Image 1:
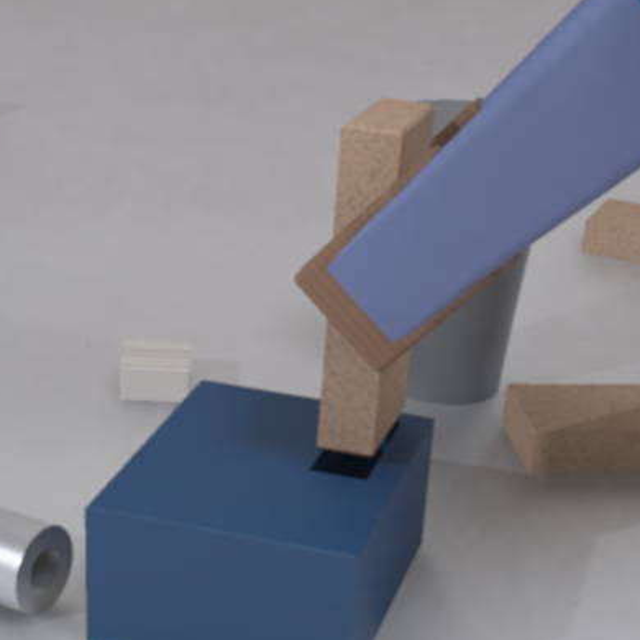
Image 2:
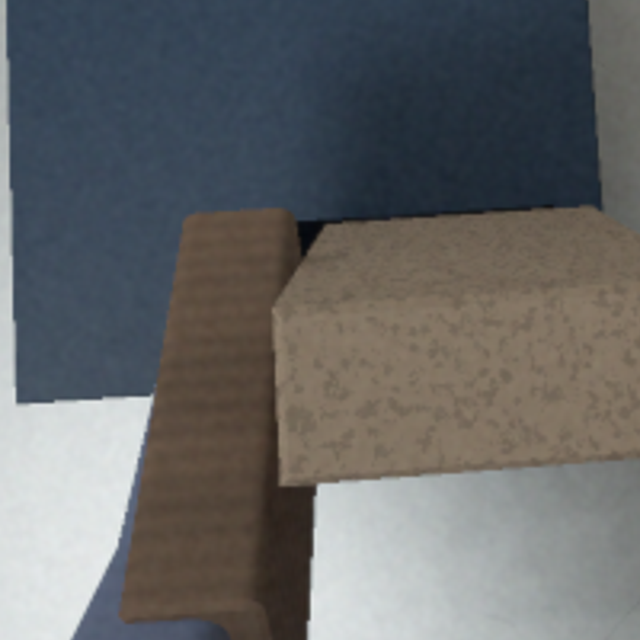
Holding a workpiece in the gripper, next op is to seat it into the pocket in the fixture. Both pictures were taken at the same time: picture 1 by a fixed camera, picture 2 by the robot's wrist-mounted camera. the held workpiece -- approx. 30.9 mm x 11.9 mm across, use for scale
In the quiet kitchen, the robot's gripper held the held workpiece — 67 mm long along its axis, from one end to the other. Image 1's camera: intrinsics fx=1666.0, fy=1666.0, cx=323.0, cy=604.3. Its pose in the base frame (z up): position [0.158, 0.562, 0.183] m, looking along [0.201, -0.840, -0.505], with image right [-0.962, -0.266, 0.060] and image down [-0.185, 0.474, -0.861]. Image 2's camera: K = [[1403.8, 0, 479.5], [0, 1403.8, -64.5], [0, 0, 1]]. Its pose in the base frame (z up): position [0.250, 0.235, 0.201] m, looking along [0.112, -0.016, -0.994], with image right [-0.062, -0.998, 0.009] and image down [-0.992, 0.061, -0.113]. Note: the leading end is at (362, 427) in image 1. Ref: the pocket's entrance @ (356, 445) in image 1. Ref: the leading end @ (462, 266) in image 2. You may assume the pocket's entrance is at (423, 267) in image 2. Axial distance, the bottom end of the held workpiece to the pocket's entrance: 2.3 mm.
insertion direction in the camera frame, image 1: [-0.06, 0.86, 0.50]
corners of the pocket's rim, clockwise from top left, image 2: (287, 221), (553, 204), (560, 313), (292, 330)
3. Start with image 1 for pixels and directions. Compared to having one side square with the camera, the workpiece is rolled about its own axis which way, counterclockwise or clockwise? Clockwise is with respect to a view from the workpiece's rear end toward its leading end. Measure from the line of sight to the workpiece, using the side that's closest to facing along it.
clockwise
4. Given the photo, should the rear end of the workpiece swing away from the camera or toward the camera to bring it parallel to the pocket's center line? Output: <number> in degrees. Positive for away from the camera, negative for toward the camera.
-2
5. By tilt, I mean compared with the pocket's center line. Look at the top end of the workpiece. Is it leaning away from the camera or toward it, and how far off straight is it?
Away from the camera, 2 degrees
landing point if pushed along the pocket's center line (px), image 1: (361, 437)
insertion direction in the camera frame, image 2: [-0.01, 0.11, 0.99]
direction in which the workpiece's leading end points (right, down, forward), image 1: [-0.07, 0.88, 0.47]
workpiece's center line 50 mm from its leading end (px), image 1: (382, 199)
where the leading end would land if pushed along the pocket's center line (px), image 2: (462, 264)
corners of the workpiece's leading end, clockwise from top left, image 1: (355, 401), (401, 409), (369, 456), (320, 448)
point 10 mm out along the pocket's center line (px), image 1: (359, 403)
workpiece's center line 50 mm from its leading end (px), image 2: (487, 339)
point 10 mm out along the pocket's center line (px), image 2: (421, 278)
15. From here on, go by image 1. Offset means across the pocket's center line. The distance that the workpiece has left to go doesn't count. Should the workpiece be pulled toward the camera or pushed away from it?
pulled
